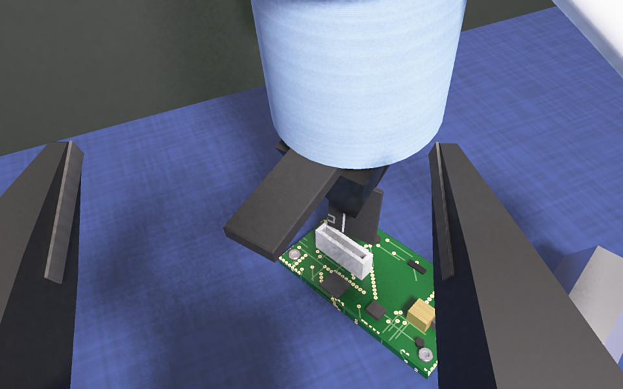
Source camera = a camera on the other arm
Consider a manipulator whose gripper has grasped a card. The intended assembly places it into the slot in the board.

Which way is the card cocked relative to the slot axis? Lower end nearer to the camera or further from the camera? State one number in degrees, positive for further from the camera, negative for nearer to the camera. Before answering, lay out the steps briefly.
Lower end at (350, 234)
10 mm back along its center line: (352, 218)
If it were straight, that would be at (351, 220)
The difference has a component of 1.7 px further from the camera
At about 1.73 px/mm, that's 1.7 / 1.73 = 1.0 mm
Its top leans asin(1.0 / 10) = 6° that way, so its lower end points nearer to the camera
So: -6
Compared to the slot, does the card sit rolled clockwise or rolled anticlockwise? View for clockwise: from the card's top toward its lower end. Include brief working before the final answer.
Across its lower end, its midline runs from (328, 224) to (374, 245)
Matched to the slot, that would run from (331, 221) to (371, 247)
So it's rolled about 10° anticlockwise
So: Anticlockwise
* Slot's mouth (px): (343, 241)
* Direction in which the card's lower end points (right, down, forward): [-0.02, 0.75, 0.66]
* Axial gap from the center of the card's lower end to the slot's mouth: 3.7 mm
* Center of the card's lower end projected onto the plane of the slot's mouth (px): (350, 239)
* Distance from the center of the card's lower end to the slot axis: 3.6 mm
